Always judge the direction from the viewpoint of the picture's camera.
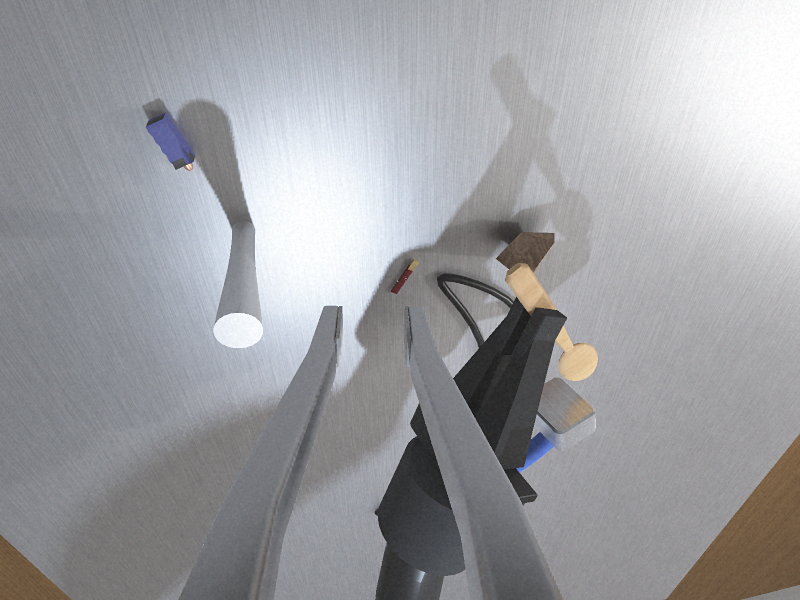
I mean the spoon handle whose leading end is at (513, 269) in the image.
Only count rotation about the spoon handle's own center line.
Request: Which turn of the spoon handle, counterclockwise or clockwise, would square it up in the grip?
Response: Counterclockwise
